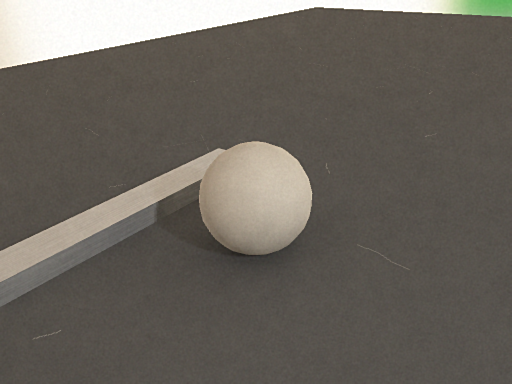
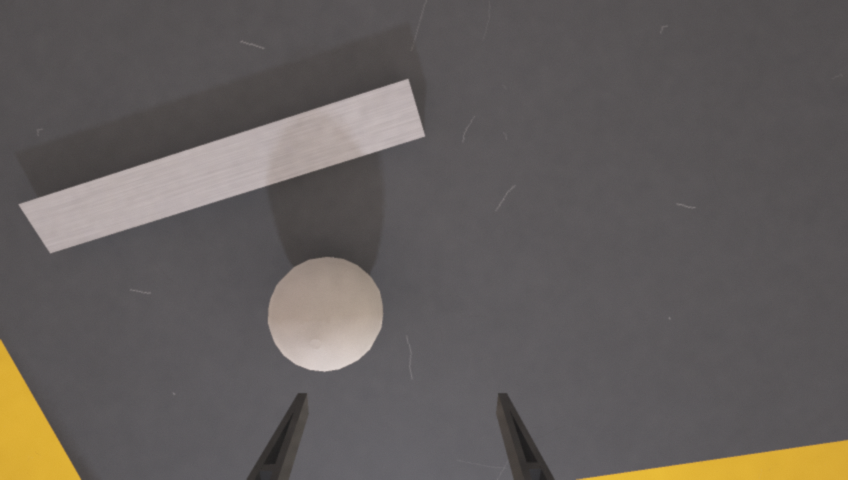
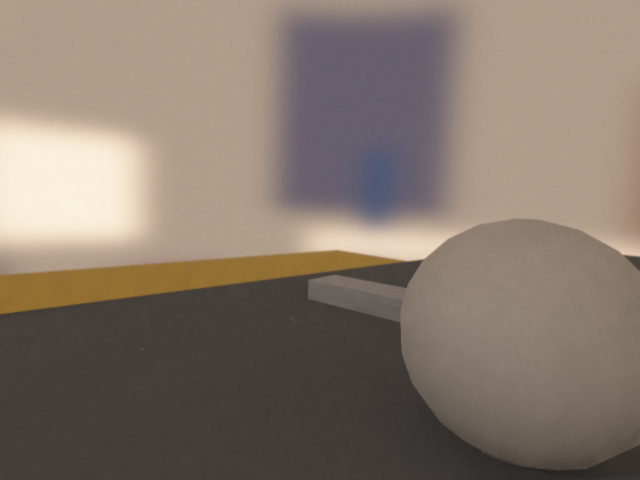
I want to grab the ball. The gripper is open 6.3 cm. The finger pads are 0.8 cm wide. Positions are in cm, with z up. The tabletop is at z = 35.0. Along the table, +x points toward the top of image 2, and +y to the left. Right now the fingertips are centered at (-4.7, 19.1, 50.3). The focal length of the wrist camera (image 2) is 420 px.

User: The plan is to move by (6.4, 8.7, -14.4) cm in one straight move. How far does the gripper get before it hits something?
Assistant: About 17.4 cm

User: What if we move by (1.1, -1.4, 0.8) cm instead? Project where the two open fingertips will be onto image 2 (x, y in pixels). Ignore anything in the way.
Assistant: (344, 391) and (548, 391)

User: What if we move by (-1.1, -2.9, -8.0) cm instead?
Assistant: (399, 311) and (519, 312)

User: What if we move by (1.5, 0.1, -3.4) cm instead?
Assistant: (322, 313) and (480, 314)

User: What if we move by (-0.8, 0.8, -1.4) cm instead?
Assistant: (296, 395) and (467, 395)

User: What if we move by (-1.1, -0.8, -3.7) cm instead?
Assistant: (348, 363) and (496, 363)

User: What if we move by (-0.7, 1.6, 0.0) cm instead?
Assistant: (260, 421) and (448, 421)
